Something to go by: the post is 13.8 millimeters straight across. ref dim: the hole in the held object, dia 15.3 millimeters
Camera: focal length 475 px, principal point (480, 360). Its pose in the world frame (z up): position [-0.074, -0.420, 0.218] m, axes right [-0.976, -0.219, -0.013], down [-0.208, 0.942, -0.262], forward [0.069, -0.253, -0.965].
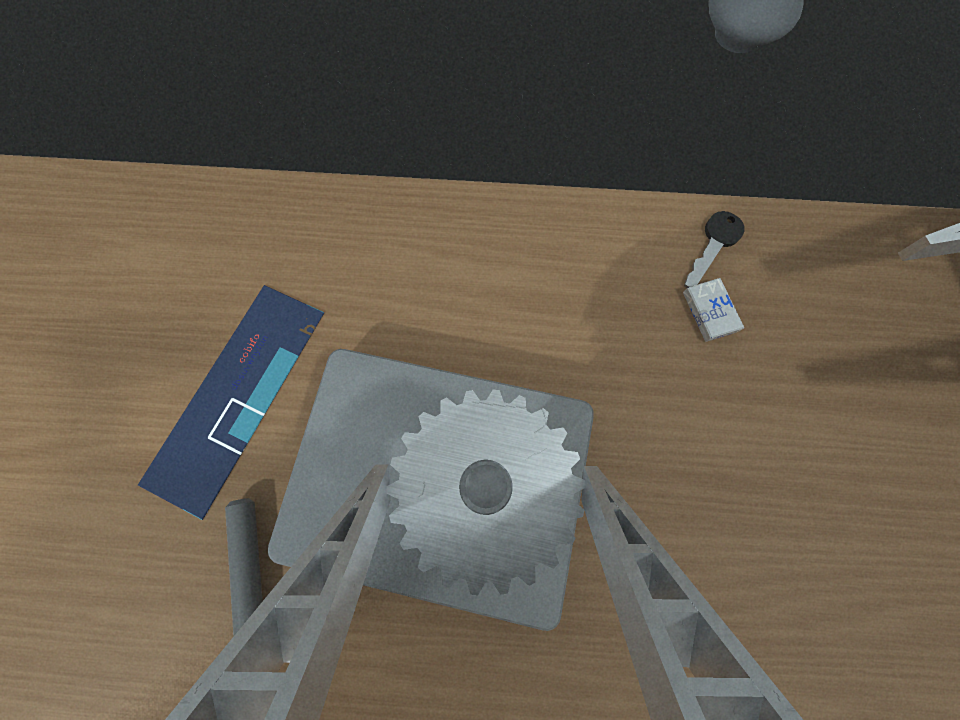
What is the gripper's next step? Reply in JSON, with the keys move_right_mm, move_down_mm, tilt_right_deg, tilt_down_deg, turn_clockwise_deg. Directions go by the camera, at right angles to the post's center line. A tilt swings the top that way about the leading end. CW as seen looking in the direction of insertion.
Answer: {"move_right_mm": 0.1, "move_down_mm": -0.3, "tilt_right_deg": 0, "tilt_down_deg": 0, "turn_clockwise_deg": 0}
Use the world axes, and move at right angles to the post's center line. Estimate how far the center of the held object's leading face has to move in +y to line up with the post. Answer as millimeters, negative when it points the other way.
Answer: -0.3
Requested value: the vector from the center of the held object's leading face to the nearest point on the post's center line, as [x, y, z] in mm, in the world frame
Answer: [0.0, -0.3, 0.0]
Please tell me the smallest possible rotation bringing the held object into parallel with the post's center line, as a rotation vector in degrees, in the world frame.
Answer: [0, 0, 0]
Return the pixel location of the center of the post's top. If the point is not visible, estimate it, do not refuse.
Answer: (486, 486)
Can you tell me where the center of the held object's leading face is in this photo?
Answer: (485, 487)
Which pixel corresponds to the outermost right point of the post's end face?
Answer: (507, 486)
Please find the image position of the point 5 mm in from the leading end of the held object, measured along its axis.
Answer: (485, 486)
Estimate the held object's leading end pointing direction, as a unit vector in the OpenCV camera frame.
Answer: [0.01, 0.26, 0.96]
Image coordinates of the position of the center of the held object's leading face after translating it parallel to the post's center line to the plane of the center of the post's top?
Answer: (485, 487)
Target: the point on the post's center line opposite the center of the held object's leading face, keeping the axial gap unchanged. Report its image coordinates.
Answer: (486, 486)
